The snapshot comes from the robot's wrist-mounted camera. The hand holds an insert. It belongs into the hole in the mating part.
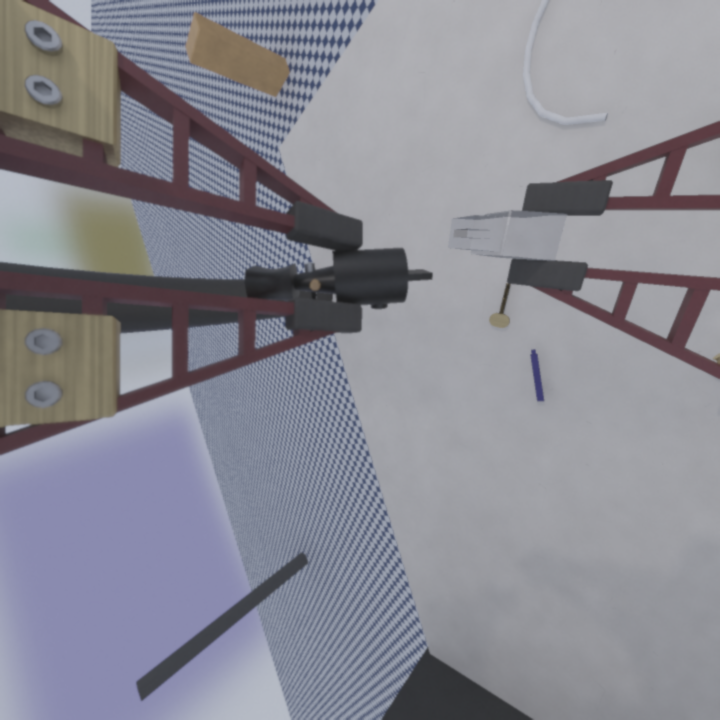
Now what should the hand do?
Swing the insert's tail end 6° toward the top of the picture, pivoting on its leading end. Move the insert 11.2 mm toward the top of the picture and 4.4 mm further from the camera. Then slide it straight in.
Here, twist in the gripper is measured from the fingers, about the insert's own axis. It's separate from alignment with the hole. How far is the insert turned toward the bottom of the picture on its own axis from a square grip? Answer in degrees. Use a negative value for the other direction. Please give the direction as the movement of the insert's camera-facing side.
21
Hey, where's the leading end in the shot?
[427, 274]
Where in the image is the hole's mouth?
[460, 233]
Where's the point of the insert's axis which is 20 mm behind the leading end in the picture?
[355, 278]
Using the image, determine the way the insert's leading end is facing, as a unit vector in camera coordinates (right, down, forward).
[0.99, -0.08, 0.08]
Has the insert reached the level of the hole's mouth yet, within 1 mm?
No
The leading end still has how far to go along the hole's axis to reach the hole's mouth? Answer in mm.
9.5 mm
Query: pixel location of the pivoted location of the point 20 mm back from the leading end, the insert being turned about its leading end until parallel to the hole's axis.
[355, 271]
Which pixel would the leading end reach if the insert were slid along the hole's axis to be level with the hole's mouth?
[460, 275]
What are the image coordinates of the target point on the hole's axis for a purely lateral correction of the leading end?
[427, 231]
